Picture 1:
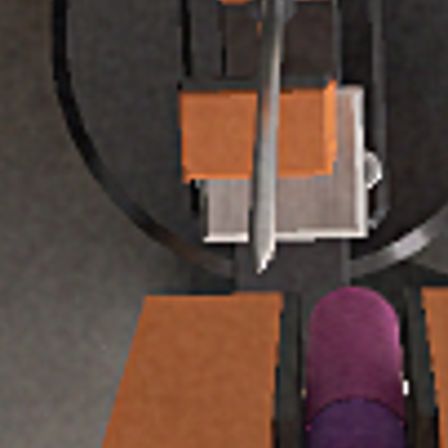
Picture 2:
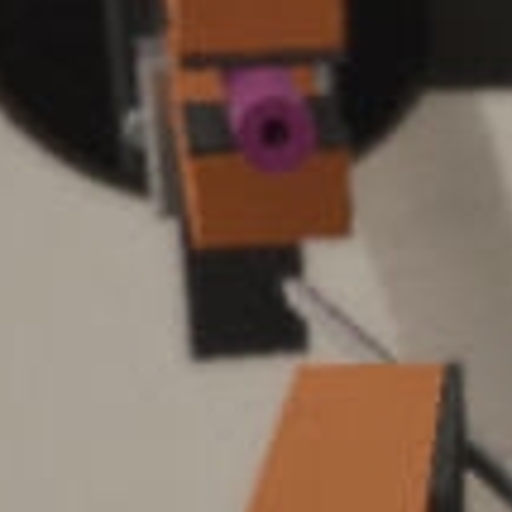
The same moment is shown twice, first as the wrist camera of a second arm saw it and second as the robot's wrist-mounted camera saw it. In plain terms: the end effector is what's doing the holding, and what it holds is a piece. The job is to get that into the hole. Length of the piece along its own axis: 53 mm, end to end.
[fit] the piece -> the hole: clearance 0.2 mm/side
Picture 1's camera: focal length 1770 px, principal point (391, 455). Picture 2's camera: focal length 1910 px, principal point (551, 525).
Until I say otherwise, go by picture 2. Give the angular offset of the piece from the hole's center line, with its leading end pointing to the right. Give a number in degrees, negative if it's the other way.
-12
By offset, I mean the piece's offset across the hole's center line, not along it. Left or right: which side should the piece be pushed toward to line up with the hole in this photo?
right
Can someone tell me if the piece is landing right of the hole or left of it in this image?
It's landing left of it.
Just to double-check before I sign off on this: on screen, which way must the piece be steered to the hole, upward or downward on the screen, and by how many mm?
Upward, 7.0 mm
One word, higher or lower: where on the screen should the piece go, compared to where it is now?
higher
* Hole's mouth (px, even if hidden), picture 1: (353, 330)
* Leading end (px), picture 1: (259, 270)
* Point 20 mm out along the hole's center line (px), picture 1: (350, 241)
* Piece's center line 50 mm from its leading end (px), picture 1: (271, 12)
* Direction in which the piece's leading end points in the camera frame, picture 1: [0.04, 0.59, -0.81]
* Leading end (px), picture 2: (287, 281)
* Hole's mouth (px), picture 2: (276, 135)
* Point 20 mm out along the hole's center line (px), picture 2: (299, 197)
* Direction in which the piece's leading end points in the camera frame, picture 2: [-0.41, -0.37, 0.83]
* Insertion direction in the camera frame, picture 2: [-0.21, -0.39, 0.89]
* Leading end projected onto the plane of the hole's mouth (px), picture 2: (269, 223)
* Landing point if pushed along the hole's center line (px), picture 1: (250, 346)
